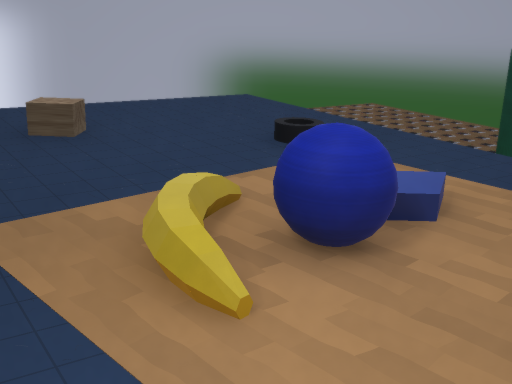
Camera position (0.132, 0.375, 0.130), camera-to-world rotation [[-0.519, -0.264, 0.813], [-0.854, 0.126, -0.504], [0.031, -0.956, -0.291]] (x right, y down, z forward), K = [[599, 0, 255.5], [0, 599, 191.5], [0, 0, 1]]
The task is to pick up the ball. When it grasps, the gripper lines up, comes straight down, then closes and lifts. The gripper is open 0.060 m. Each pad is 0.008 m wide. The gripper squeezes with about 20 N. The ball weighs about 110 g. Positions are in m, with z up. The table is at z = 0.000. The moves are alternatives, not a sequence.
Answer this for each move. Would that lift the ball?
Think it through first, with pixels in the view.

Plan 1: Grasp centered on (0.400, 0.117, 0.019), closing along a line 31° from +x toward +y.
Open fingertips: (334, 188) and (427, 204)
Their height above the table: 0.019 m
Way in: clear.
Between the pads: nothing. They close 0.005 m to the side of it.
Answer: No.

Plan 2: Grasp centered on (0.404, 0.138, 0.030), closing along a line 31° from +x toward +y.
Open fingertips: (306, 174) and (399, 189)
Their height above the table: 0.030 m
Way in: clear.
The fingers overlap it by 0.030 m from their tips.
They meet a corner or a slope.
That's too steep for friction to hold.
Answer: No.
